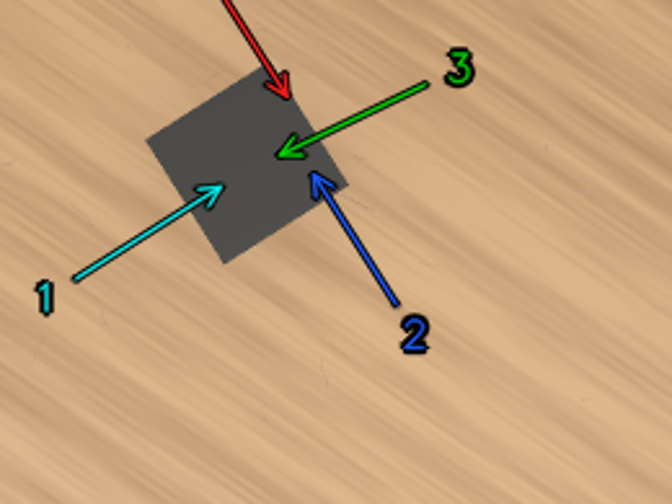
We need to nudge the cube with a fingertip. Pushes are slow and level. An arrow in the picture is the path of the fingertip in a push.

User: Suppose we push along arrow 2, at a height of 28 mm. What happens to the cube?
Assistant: It slides, and turns counterclockwise by about 20° (seen from above).

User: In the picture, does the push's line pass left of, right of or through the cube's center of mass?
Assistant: Right of it

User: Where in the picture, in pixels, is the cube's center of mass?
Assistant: (249, 166)

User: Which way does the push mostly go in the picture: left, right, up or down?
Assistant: up

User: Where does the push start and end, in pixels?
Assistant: From (396, 304) to (313, 174)
